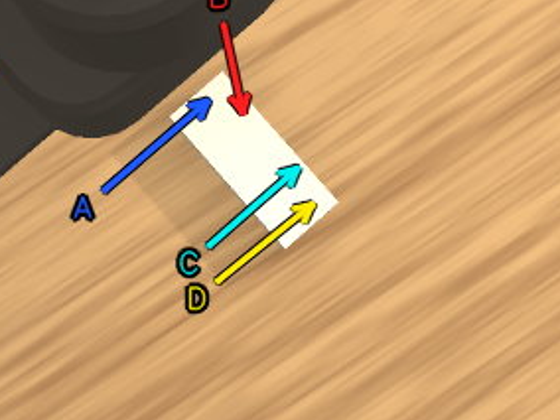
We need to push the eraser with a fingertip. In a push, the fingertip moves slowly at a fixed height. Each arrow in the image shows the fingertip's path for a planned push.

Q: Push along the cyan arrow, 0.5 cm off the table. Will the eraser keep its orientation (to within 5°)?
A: No
